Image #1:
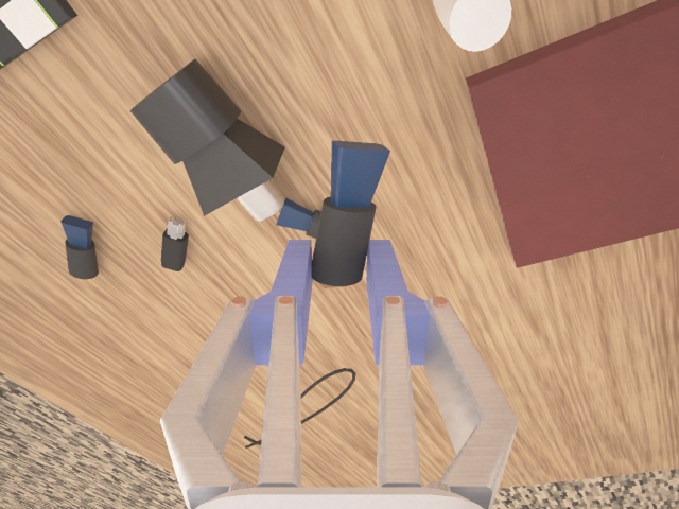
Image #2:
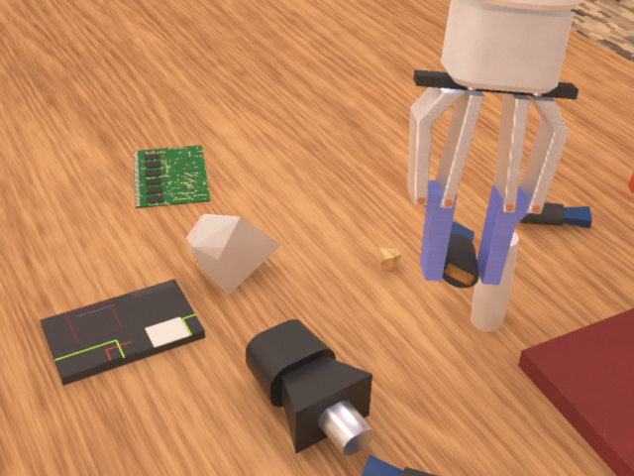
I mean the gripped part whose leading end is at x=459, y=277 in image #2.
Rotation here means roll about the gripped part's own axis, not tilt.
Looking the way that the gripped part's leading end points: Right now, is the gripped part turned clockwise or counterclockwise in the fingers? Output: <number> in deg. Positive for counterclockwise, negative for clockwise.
20.5
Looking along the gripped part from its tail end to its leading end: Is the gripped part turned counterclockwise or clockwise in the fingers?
Counterclockwise
